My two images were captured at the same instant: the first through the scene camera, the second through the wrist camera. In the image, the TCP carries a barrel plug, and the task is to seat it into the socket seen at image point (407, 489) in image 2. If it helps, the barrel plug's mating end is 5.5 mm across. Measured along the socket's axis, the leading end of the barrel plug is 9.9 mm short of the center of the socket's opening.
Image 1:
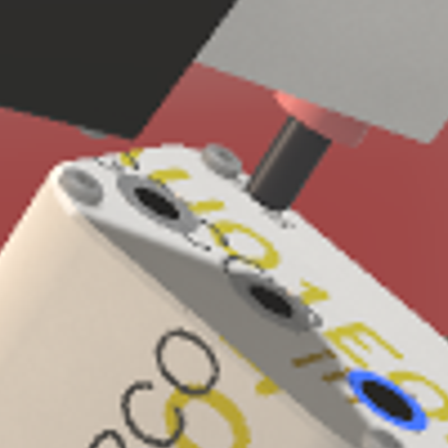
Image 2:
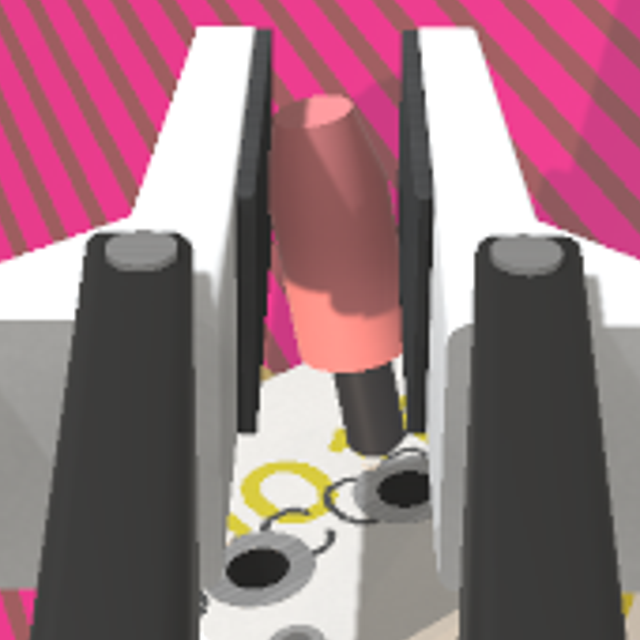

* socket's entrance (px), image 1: (270, 300)
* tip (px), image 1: (263, 202)
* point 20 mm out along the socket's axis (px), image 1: (366, 158)
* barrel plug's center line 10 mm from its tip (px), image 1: (312, 126)
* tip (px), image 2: (378, 445)
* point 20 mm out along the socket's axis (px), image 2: (391, 311)
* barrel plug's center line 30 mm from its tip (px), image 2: (319, 149)
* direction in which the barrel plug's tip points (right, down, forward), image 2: [0.17, 0.92, 0.34]
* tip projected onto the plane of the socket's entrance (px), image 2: (386, 533)
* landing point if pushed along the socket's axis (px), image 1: (217, 273)
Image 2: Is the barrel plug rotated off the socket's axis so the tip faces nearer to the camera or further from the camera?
nearer
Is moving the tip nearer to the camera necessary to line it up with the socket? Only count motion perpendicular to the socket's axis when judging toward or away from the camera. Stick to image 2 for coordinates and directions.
no
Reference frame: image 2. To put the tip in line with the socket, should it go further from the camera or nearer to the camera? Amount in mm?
further, 7 mm
